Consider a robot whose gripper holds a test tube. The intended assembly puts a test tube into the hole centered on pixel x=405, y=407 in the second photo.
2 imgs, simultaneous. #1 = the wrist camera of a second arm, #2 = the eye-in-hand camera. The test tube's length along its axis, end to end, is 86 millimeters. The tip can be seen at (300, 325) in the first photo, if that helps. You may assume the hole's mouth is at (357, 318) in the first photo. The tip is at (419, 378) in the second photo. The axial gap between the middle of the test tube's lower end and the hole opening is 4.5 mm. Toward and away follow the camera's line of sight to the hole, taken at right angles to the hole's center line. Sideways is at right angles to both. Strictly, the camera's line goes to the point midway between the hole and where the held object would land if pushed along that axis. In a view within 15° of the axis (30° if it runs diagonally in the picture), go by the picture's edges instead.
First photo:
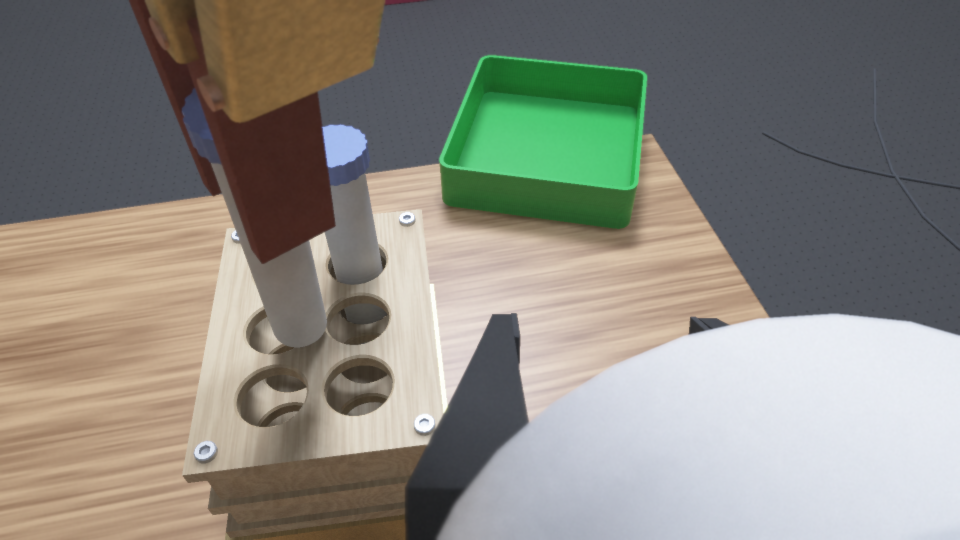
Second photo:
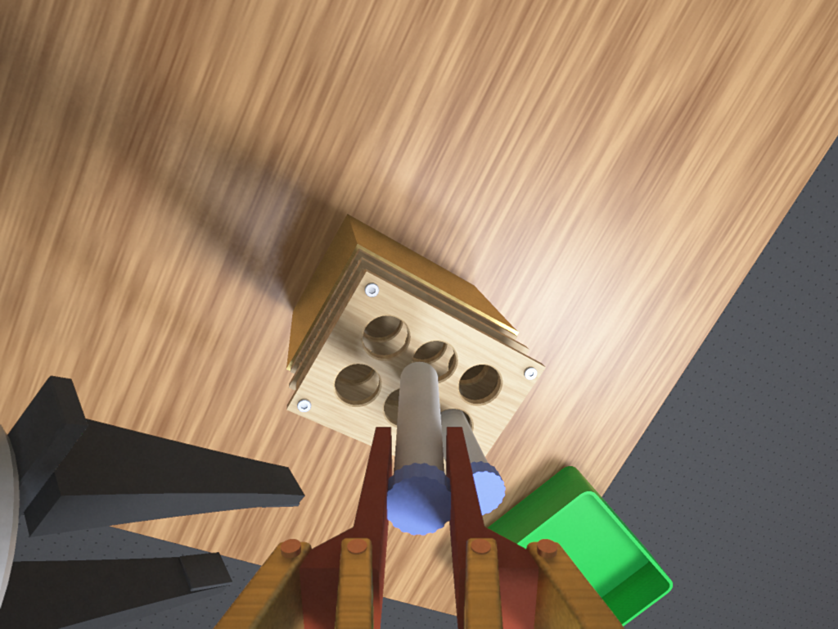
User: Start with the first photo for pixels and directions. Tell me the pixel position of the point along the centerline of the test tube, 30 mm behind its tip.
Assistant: (283, 269)

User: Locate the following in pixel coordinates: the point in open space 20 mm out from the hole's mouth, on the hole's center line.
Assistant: (347, 275)

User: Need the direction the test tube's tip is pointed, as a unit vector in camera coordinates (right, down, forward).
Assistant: [-0.08, 0.56, 0.83]

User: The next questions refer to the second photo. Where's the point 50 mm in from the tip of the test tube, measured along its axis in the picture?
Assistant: (419, 439)

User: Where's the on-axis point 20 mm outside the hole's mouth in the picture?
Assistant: (413, 431)

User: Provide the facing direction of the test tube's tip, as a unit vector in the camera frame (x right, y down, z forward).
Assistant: [0.00, -0.31, 0.95]

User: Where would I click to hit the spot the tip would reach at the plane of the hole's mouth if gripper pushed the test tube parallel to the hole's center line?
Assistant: (417, 373)

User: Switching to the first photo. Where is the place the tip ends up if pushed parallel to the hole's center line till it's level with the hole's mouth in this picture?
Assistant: (303, 334)

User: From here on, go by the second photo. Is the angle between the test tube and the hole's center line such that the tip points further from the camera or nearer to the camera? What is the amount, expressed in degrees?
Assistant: Further, 3.9°

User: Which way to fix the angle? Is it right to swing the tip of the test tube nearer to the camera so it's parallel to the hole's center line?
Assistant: Yes

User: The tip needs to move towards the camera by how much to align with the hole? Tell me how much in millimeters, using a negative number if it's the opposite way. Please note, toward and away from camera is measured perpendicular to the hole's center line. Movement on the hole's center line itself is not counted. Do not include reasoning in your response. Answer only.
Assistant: -14

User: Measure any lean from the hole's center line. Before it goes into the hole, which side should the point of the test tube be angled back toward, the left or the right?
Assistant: It should be angled back toward the left.

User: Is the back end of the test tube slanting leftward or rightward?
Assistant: It slants leftward.
